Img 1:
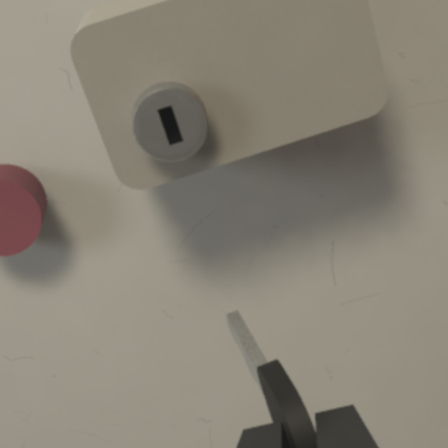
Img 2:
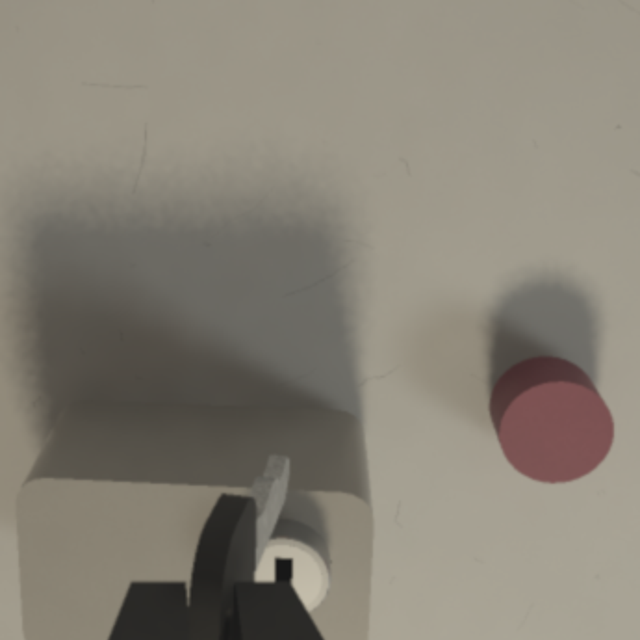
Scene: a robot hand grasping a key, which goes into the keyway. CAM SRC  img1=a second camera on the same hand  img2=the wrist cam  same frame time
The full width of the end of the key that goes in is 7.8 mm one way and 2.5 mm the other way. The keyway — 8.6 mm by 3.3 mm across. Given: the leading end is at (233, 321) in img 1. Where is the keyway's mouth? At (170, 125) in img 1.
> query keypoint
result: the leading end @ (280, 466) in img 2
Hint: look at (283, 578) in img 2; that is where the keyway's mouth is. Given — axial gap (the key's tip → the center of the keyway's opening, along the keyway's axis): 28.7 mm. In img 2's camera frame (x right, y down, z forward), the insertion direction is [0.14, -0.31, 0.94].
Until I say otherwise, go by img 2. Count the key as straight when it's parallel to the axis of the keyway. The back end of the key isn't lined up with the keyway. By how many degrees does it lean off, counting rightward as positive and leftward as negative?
-8°
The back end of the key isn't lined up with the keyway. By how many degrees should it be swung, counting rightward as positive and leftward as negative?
+8°
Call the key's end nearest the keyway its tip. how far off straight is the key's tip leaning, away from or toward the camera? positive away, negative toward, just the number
+3°
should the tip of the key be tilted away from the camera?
no
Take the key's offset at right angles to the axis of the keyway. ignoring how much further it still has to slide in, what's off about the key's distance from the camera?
it's too close
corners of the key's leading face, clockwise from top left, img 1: (225, 318), (237, 314), (240, 323), (228, 328)
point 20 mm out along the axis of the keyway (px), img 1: (174, 150)
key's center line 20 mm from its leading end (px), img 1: (260, 370)
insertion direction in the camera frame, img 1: [-0.14, -0.36, 0.92]
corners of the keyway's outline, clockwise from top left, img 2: (274, 557), (293, 558), (292, 600), (273, 598)
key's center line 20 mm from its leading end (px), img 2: (255, 524)
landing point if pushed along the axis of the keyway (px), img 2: (285, 393)
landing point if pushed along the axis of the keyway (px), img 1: (220, 265)
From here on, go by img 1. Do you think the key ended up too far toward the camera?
No
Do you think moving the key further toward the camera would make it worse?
No
